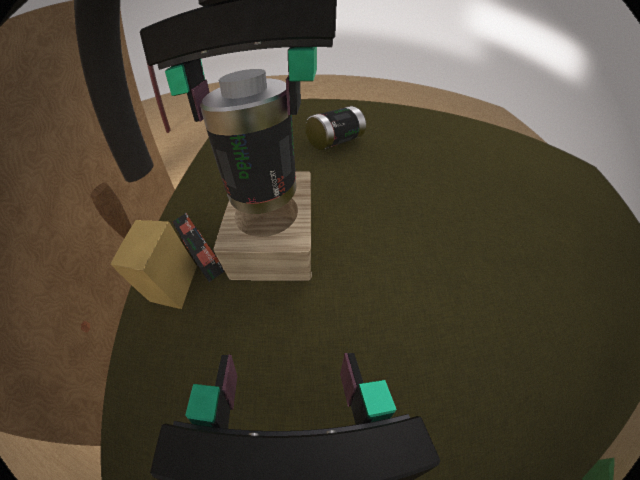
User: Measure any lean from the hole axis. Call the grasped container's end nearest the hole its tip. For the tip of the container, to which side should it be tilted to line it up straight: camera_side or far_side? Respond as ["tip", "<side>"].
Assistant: ["tip", "camera_side"]
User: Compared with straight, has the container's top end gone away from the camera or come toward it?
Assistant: Toward
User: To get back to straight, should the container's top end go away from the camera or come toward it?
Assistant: Away
